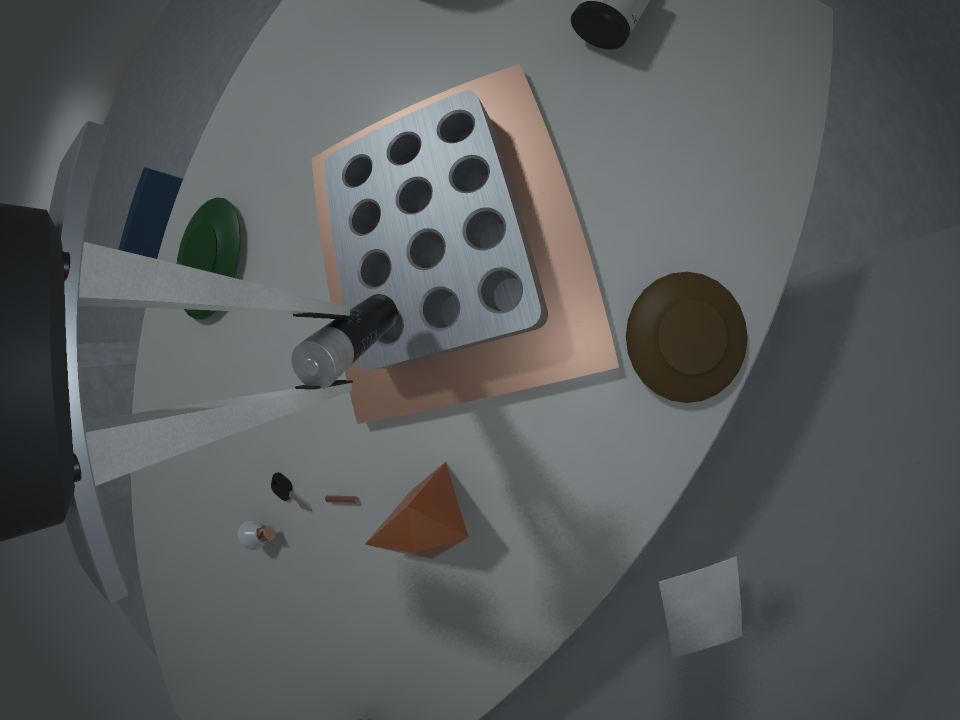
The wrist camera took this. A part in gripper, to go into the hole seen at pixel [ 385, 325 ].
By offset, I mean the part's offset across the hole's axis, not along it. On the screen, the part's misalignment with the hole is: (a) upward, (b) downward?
(a) upward

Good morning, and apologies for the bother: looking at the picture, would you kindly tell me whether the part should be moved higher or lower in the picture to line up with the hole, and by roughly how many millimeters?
Lower, by 7 mm

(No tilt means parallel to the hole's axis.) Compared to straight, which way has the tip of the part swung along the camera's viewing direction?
Away from the camera

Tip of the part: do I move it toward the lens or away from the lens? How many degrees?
Toward the lens, 10°

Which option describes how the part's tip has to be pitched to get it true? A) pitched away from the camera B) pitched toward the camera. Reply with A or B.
B

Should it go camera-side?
No.

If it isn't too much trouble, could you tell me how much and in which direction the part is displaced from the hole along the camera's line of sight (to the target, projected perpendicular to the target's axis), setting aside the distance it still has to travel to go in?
11 mm toward the camera

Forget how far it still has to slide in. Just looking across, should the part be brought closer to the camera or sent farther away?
farther away

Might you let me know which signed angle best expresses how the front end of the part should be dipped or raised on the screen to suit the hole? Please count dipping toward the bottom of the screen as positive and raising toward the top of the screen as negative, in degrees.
+19°

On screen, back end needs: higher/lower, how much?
Higher, 19°

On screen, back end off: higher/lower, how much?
Lower, 19°
